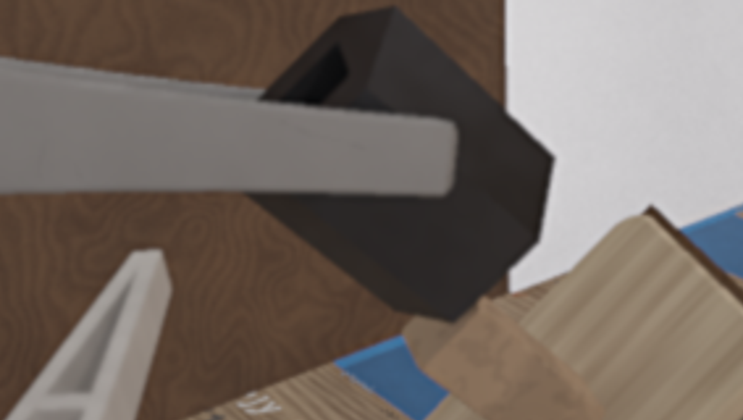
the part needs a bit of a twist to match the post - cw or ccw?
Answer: ccw
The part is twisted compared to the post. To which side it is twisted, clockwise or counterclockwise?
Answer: Clockwise
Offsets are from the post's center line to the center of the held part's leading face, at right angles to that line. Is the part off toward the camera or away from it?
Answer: toward
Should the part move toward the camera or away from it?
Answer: away
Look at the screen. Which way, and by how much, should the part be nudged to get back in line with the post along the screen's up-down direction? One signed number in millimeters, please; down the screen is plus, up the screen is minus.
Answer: +13 mm
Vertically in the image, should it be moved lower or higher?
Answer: Lower
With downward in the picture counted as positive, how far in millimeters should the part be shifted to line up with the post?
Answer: +13 mm
